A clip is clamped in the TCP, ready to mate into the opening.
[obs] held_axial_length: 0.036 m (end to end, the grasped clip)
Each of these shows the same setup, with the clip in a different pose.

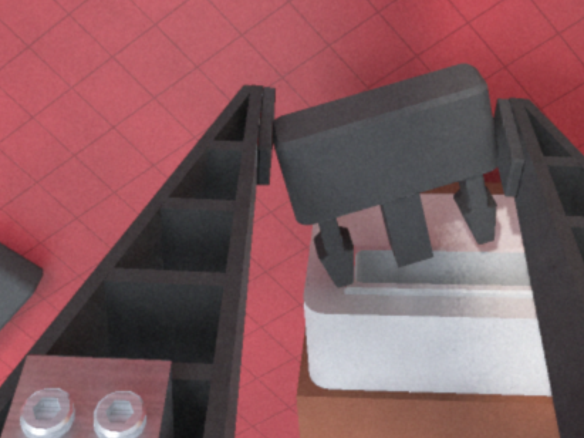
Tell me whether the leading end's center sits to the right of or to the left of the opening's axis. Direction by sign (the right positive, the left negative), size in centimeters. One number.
-0.7

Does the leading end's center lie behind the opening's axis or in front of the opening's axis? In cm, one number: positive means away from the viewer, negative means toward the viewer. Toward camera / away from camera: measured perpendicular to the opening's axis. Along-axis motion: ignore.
-0.1

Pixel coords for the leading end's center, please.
(411, 251)

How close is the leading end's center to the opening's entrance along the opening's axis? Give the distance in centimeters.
0.5 cm

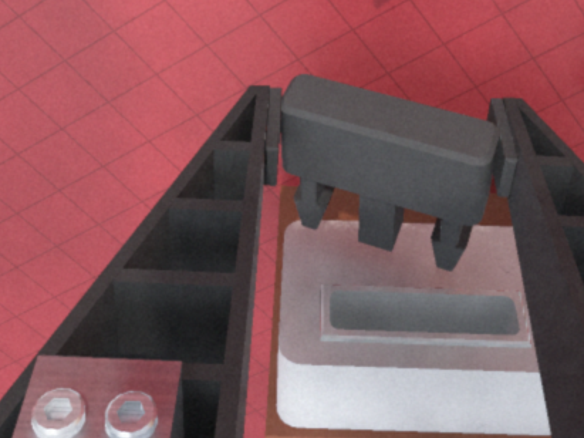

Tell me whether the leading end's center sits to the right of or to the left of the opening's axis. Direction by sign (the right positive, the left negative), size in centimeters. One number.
-1.1

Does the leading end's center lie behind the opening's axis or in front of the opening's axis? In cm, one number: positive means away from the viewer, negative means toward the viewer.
1.2

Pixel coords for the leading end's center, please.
(380, 233)

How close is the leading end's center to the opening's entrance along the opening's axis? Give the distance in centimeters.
0.8 cm

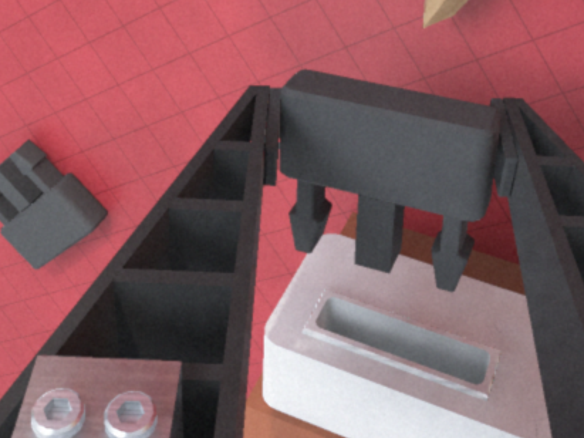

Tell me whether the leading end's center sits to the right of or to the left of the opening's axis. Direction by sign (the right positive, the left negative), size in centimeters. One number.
-0.7

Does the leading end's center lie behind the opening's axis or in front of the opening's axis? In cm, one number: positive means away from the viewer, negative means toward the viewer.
-0.5

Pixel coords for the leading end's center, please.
(377, 258)

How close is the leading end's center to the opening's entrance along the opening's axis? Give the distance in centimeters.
2.7 cm

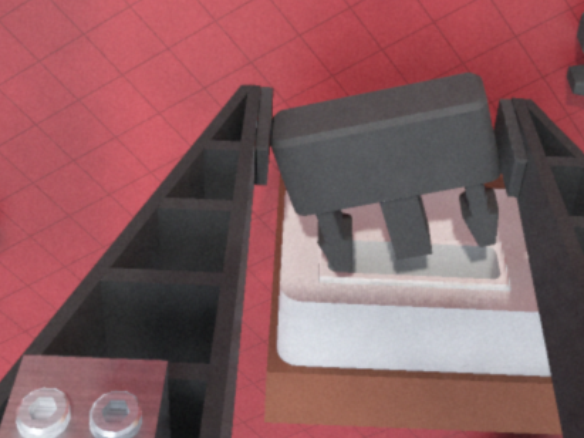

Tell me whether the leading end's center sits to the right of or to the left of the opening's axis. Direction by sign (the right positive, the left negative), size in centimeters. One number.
0.0

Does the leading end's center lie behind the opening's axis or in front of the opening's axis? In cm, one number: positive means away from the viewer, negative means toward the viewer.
-1.0

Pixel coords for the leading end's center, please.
(413, 243)

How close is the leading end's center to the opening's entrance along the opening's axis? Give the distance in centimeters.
1.4 cm

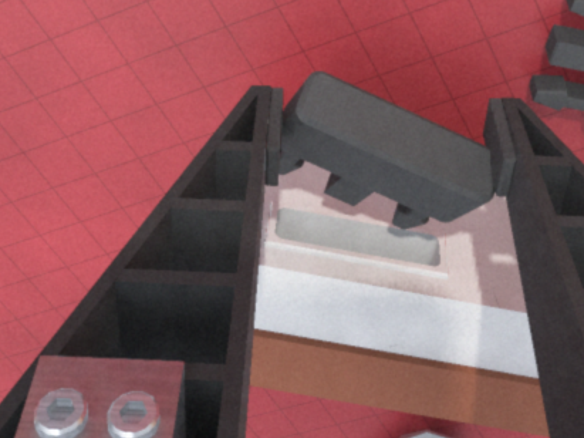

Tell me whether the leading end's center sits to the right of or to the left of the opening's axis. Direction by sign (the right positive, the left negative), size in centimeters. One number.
-0.6

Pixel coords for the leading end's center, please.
(343, 183)

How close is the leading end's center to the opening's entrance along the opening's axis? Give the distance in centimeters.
1.4 cm

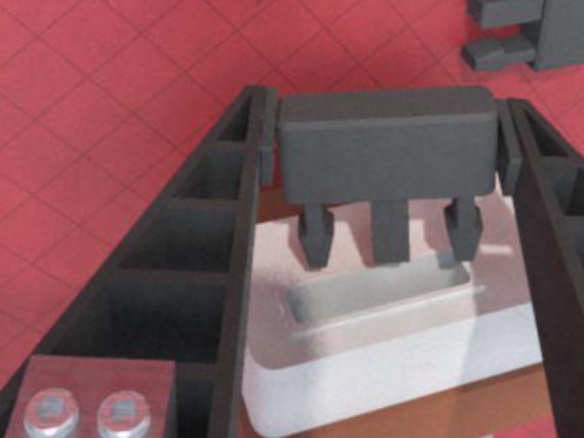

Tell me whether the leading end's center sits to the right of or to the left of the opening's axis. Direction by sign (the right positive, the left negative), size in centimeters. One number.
0.2

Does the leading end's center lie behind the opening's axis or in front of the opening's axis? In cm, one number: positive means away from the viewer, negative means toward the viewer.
0.4

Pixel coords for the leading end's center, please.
(390, 250)

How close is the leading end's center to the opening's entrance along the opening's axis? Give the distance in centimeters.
0.6 cm

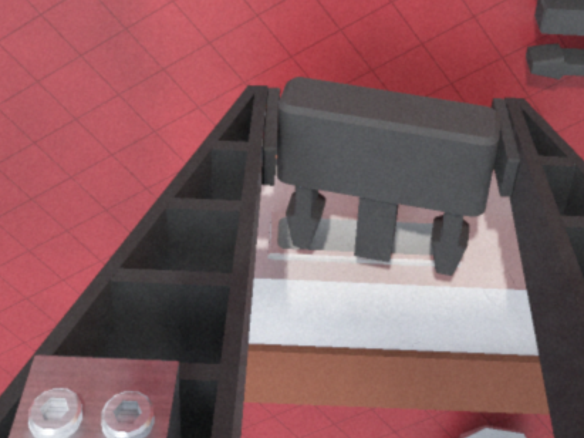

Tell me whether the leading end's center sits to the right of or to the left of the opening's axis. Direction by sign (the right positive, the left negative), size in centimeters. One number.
0.2

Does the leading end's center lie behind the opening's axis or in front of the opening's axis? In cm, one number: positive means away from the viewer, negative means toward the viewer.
-1.1

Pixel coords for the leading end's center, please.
(374, 246)

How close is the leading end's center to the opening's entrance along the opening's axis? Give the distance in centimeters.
0.9 cm

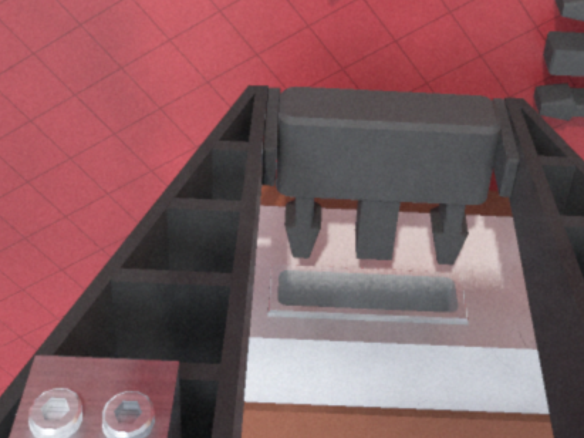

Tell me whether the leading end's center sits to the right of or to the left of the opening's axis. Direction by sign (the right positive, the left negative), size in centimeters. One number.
0.0

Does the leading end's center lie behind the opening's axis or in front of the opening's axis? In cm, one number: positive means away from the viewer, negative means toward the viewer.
0.0

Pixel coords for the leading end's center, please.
(372, 246)

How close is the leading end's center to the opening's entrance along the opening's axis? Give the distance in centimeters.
1.3 cm
